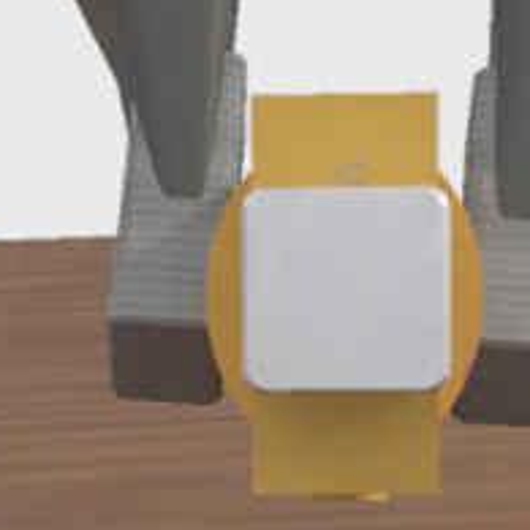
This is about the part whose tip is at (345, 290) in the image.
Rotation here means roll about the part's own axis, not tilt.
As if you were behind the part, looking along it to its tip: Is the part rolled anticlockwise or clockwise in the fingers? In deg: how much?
Clockwise, 4 degrees
